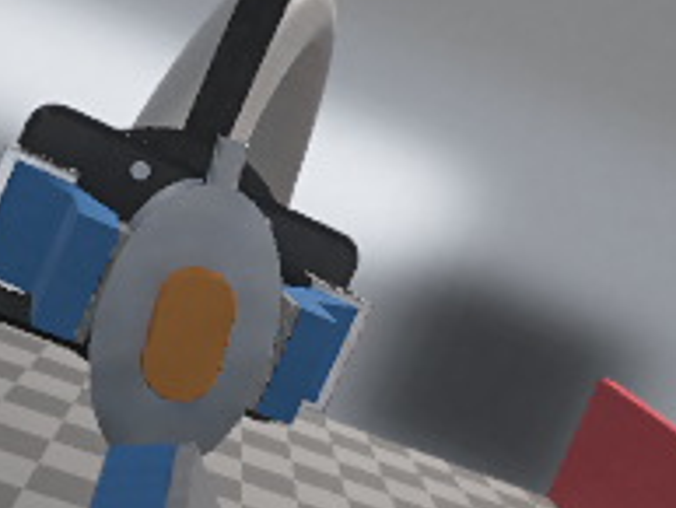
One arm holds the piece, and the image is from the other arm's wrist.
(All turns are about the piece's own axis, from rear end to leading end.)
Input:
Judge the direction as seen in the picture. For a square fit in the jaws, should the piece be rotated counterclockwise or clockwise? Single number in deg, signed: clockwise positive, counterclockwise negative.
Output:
+8
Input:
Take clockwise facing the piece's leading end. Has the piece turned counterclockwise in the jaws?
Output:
Yes
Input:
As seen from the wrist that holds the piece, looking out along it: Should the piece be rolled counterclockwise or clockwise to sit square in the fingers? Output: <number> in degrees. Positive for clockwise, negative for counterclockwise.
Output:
-8
